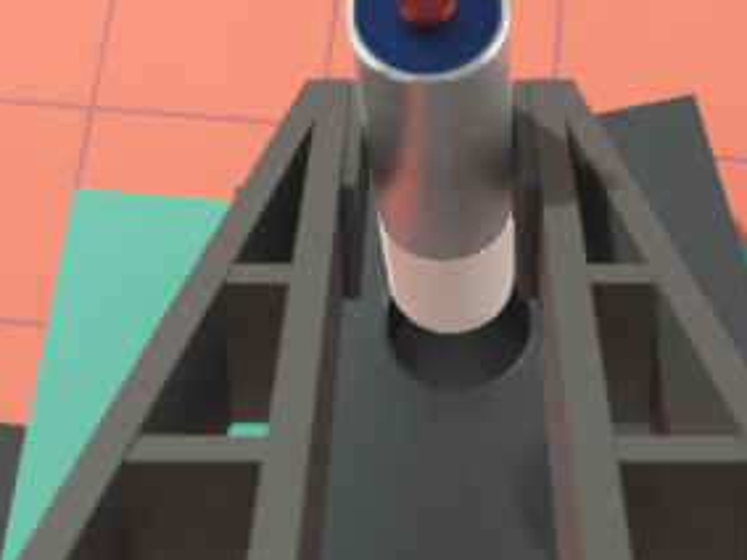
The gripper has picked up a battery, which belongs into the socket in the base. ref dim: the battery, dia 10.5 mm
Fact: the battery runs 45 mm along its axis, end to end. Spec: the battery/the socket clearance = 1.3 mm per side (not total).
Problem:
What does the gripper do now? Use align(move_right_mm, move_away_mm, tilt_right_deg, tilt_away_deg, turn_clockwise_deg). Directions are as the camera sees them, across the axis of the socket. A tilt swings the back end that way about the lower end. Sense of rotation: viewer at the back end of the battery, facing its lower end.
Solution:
align(0.6, 0.2, 2, -2, 0)

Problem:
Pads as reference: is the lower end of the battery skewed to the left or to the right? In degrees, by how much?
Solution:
2.3° right
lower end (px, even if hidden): (451, 276)
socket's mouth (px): (458, 316)
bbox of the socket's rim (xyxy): [386, 248, 531, 386]
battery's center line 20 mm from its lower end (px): (442, 173)
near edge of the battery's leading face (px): (452, 332)
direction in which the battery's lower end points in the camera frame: [0.04, 0.46, 0.89]
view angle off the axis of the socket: 19.5°
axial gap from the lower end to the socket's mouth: 10.9 mm
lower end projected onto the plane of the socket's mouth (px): (452, 319)
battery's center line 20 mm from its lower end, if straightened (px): (449, 180)
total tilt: 2.5°
